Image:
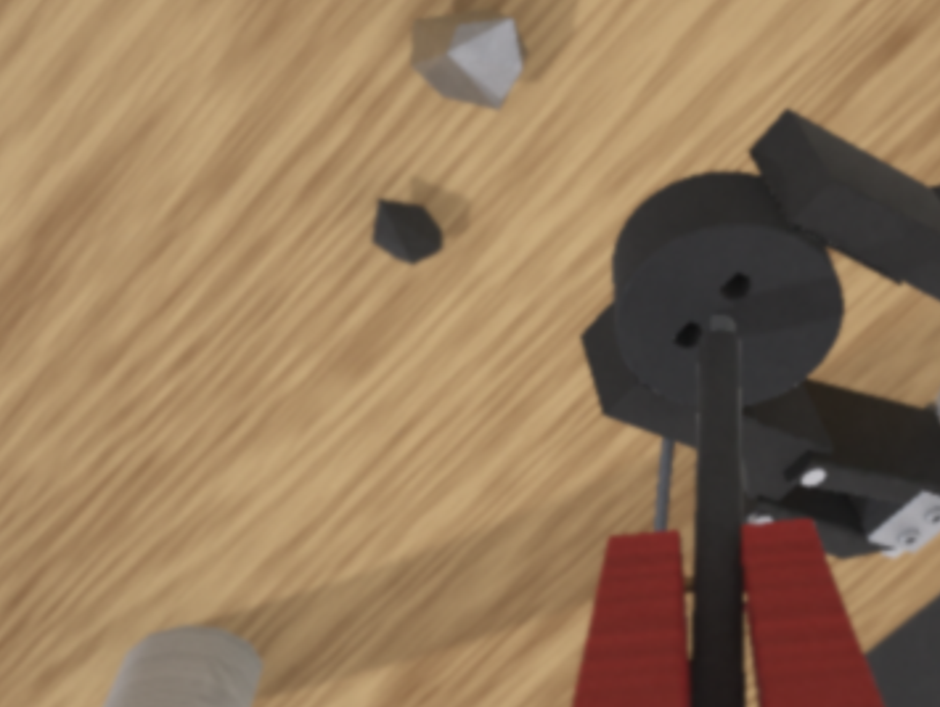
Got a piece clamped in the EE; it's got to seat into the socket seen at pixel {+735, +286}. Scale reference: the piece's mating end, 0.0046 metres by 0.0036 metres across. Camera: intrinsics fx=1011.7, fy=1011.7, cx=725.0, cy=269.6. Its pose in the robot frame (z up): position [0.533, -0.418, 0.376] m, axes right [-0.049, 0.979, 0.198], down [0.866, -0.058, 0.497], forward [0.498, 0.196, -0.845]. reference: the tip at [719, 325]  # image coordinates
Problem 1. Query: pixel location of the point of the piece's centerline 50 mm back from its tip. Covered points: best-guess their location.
[718, 621]
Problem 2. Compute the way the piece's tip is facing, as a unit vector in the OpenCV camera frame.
[0.00, -0.63, 0.77]
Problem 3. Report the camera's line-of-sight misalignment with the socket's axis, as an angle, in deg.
36°
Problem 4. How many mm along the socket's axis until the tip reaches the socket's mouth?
0.5 mm
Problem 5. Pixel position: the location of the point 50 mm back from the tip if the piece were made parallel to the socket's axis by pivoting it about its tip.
[775, 597]
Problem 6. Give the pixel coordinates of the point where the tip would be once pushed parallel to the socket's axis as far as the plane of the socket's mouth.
[719, 323]
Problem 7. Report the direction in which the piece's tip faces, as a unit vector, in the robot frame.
[-0.16, 0.19, -0.97]
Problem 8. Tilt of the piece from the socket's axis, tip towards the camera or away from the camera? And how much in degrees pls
Towards, 3°
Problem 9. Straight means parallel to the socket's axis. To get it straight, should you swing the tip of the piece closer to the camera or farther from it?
farther
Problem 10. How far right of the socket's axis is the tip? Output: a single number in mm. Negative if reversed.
-3.6
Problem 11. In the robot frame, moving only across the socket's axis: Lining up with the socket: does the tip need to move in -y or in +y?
+y
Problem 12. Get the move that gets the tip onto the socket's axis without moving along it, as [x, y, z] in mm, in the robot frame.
[-6.7, 2.0, 0.6]
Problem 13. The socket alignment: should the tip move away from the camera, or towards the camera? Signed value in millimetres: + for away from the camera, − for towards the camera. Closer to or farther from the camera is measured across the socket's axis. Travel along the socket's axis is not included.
-6.1
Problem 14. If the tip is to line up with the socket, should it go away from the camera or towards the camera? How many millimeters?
Towards, 6.1 mm
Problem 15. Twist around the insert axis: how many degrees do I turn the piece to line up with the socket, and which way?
43°, clockwise
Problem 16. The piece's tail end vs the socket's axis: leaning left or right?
Left
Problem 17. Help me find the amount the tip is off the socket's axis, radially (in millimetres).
7.1 mm
